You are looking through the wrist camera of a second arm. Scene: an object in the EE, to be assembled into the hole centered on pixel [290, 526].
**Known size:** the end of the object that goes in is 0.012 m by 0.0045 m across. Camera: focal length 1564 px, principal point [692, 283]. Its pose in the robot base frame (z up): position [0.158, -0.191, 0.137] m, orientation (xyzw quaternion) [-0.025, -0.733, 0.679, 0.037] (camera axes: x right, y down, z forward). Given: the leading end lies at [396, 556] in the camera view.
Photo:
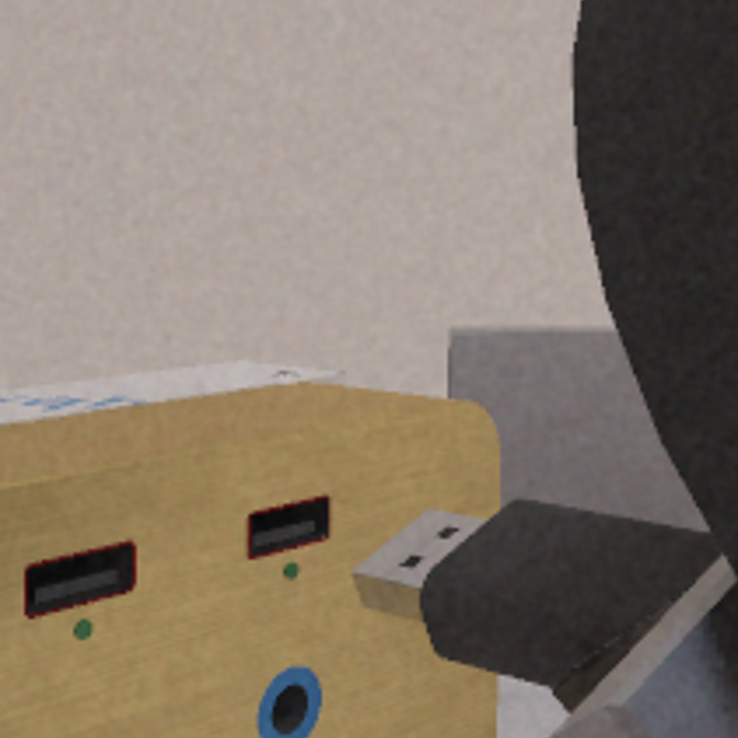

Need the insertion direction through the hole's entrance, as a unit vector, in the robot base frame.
[0.80, -0.60, 0.00]

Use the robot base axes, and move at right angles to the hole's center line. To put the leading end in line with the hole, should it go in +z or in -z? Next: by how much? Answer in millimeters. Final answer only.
1.7 mm -z

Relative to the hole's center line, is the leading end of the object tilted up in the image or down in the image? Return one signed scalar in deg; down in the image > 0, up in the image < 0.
-1

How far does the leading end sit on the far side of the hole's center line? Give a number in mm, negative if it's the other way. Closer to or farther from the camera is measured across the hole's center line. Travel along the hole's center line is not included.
-8.2

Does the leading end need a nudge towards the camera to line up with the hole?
No

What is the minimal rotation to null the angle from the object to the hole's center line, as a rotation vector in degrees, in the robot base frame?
[0, 0, 4]

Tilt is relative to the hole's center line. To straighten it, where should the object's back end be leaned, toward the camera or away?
It should be leaned away from the camera.

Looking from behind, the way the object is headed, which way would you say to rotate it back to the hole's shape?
Clockwise.

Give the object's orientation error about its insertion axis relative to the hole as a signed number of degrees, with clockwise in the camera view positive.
-23°

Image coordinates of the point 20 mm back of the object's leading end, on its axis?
[543, 590]

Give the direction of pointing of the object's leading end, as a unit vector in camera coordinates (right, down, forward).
[-0.82, -0.06, 0.58]

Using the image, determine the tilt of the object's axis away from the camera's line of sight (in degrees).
46

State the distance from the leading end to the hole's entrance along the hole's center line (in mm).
23.6

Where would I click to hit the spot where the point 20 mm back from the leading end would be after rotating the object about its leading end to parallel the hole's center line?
[552, 587]

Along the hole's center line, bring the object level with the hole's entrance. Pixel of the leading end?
[235, 525]
